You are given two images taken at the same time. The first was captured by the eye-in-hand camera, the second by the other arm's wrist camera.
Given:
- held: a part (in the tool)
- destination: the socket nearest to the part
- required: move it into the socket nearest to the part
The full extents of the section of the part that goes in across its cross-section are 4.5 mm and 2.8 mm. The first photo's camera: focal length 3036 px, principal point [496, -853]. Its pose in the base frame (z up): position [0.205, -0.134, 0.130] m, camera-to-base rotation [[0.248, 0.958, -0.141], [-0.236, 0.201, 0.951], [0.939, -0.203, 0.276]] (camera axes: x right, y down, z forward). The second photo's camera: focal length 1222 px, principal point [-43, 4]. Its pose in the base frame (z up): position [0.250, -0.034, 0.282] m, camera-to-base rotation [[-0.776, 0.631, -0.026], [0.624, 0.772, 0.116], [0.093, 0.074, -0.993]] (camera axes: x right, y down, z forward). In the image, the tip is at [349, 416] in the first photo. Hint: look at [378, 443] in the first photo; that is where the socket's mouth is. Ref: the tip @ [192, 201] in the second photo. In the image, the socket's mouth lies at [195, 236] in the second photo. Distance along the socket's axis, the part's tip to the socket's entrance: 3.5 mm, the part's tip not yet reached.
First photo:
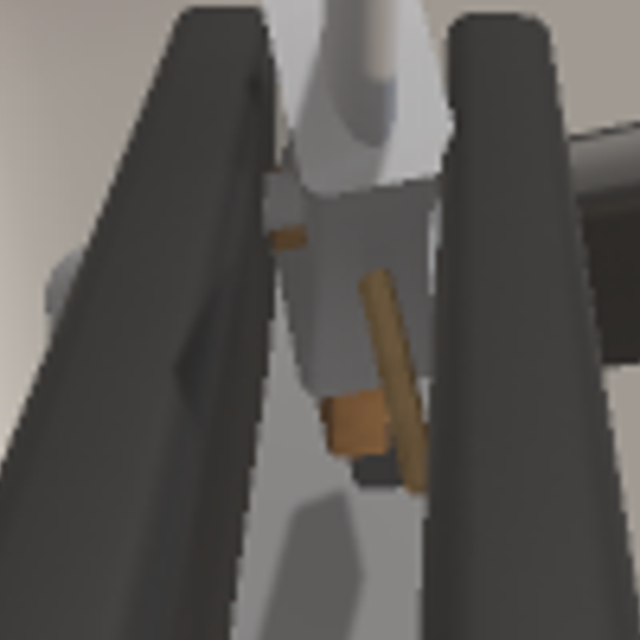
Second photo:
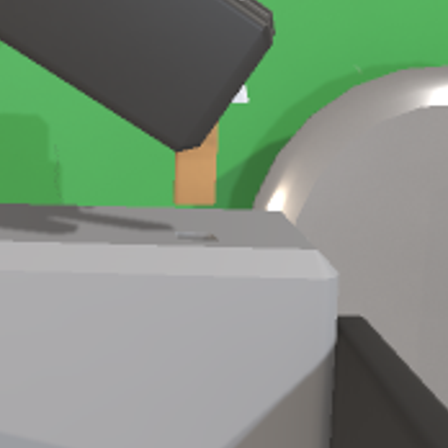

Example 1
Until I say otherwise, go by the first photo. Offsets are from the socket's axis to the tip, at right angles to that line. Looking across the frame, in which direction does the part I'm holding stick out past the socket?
To the left.

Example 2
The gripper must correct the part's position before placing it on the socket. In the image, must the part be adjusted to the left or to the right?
To the right
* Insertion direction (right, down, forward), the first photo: [-0.04, 0.78, 0.63]
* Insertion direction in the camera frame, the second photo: [-0.02, 1.00, 0.10]
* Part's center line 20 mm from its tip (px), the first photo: [356, 176]

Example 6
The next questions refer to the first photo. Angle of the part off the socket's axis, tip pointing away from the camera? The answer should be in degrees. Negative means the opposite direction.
0

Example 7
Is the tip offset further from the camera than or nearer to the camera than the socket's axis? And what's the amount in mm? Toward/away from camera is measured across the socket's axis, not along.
0.5 mm nearer
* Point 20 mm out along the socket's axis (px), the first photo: [387, 211]
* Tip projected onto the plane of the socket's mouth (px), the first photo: [349, 453]

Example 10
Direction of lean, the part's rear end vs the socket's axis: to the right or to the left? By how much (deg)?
0°

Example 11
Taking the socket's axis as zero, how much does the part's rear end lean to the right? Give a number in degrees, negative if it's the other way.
0
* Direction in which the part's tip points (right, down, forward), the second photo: [-0.02, 1.00, 0.10]
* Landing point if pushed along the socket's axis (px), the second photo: [191, 232]
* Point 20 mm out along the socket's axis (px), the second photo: [202, 57]
